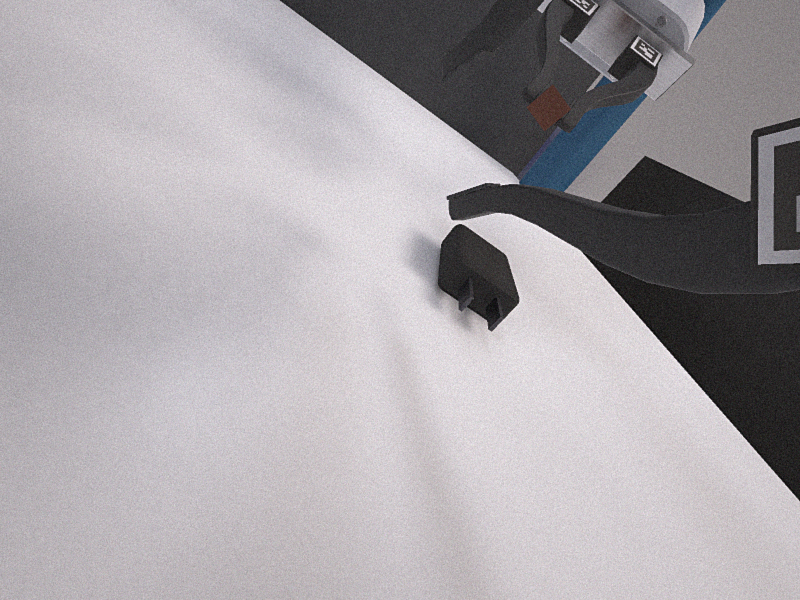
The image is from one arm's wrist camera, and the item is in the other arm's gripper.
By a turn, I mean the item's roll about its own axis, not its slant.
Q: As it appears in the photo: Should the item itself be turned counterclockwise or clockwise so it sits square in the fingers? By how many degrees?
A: 14° counterclockwise
